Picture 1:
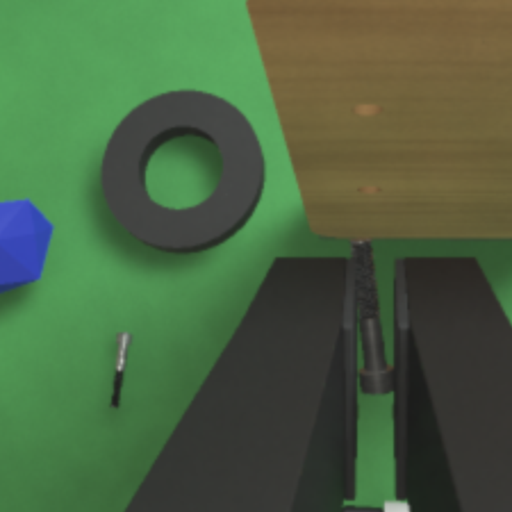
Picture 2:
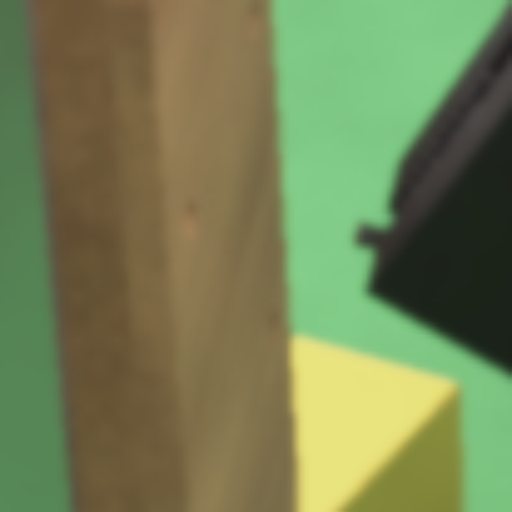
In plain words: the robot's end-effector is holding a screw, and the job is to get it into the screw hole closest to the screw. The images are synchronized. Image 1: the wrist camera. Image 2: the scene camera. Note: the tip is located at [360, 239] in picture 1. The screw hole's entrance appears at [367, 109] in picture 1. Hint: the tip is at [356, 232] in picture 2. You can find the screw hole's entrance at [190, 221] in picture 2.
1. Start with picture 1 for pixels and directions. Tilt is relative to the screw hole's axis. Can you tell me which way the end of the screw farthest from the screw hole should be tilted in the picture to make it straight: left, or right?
Left

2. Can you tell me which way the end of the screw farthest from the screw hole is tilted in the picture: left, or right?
Right

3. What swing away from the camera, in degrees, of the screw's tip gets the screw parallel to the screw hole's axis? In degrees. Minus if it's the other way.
20

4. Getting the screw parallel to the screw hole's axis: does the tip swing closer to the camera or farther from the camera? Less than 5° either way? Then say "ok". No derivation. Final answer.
farther

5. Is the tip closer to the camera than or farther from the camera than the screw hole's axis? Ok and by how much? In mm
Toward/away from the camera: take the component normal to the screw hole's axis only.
0.0 mm

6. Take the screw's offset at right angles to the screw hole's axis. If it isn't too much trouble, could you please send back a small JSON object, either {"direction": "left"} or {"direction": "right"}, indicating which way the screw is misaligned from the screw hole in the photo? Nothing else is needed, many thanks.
{"direction": "left"}

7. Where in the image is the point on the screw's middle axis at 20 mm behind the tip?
[378, 390]

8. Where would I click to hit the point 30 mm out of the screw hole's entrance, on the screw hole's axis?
[366, 338]

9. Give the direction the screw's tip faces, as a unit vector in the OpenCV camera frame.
[-0.12, -0.97, -0.22]

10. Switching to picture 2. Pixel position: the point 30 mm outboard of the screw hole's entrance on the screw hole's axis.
[480, 233]

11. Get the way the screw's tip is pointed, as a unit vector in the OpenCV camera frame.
[-0.96, -0.26, -0.11]

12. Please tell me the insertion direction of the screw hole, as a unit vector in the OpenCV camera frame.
[-0.98, -0.05, 0.19]

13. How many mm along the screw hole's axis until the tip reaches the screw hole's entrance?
17.4 mm

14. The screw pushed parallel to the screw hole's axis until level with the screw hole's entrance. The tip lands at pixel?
[189, 225]

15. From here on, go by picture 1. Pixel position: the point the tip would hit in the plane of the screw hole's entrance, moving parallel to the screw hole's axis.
[360, 109]
